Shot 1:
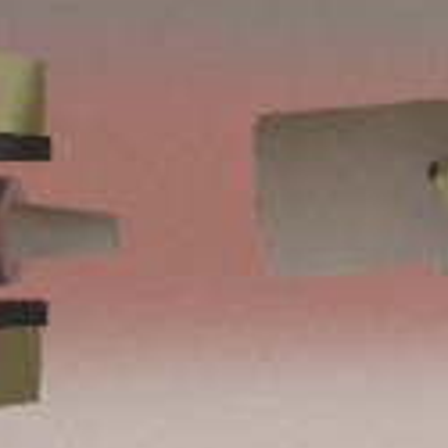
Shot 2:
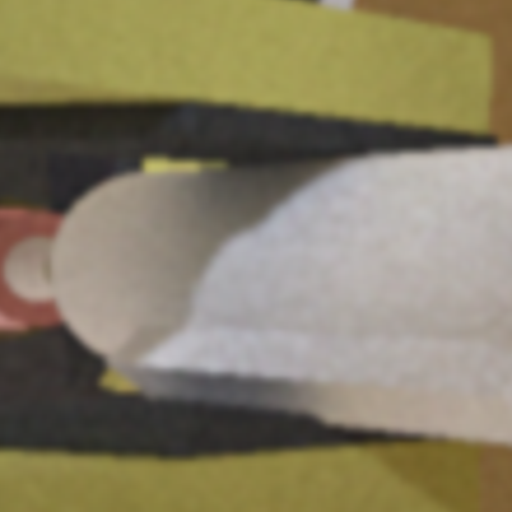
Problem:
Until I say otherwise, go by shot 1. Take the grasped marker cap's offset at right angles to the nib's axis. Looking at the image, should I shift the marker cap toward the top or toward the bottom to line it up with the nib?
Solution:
Shift it toward the bottom of the image.
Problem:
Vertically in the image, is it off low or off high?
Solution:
High
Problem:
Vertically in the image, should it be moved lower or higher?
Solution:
Lower
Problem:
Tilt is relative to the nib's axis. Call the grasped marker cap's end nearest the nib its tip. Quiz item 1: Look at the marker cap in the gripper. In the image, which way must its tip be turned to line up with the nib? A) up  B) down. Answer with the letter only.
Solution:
A
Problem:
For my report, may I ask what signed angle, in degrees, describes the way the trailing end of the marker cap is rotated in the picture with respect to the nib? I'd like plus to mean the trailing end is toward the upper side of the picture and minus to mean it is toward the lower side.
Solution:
+6.6°
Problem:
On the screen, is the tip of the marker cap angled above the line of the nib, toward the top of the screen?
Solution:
No
